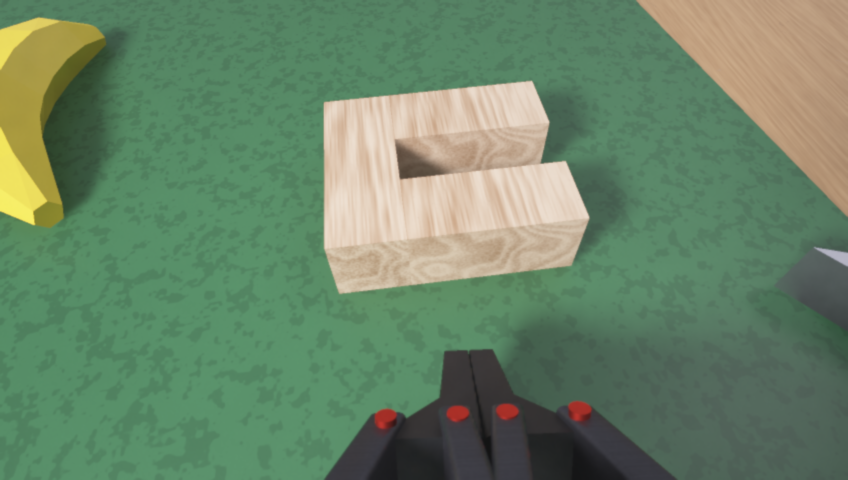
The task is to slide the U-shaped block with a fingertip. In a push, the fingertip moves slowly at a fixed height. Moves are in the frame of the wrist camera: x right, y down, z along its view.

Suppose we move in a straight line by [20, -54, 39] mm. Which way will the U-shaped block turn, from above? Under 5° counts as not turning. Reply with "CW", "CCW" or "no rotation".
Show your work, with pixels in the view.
The push goes from [469, 381] to [515, 198].
In the view, it goes mostly up.
The center of mass is at [433, 181]. Projected to the push's height, it's at [433, 168].
The push's line passes right of the center of mass.
Pushing up, right of the center of mass, turns it counterclockwise.
Answer: CCW

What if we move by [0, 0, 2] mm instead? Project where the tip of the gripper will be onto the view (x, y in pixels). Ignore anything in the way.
[468, 378]

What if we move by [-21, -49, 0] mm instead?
[391, 203]
